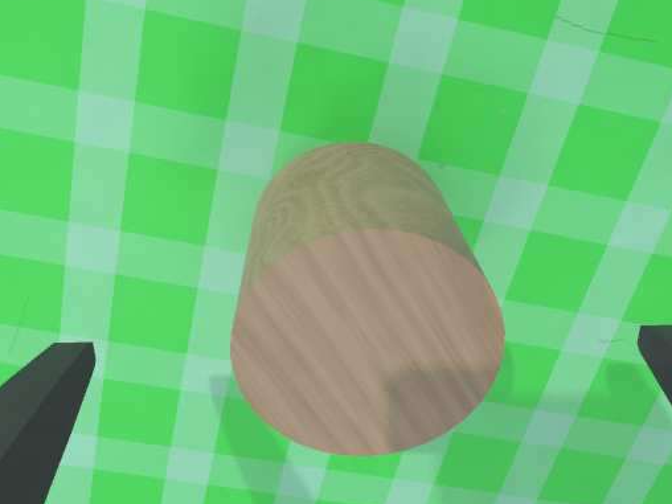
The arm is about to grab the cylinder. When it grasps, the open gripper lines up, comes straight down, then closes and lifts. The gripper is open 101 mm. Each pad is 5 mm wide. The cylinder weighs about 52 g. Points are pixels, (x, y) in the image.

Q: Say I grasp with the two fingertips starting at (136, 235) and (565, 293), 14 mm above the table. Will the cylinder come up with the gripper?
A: Yes
